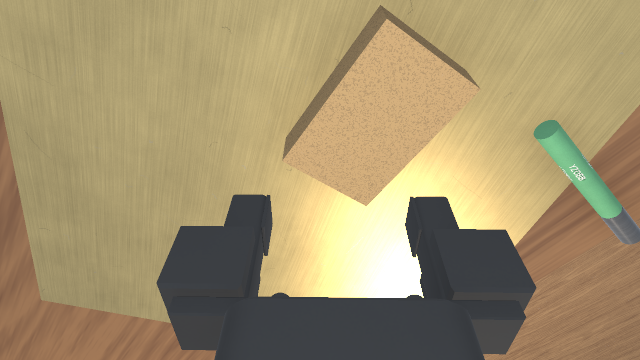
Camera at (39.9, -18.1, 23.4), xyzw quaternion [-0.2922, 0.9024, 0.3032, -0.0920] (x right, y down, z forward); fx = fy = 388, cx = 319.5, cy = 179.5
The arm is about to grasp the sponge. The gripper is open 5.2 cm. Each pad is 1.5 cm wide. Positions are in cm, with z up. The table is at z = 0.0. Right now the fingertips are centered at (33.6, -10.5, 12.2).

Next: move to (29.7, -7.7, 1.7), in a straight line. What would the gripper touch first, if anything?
The sponge

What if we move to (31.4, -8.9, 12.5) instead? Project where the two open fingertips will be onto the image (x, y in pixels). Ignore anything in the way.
(296, 260) and (421, 261)

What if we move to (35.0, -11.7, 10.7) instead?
(260, 149) and (395, 150)

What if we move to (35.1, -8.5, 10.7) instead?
(221, 198) and (343, 200)

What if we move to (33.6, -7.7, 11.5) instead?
(240, 236) and (360, 238)

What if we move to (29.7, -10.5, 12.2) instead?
(351, 250) and (476, 252)

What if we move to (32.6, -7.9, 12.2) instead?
(260, 255) and (382, 257)

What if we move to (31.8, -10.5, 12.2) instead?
(311, 229) and (441, 231)

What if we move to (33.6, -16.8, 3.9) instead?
(360, 11) and (470, 12)
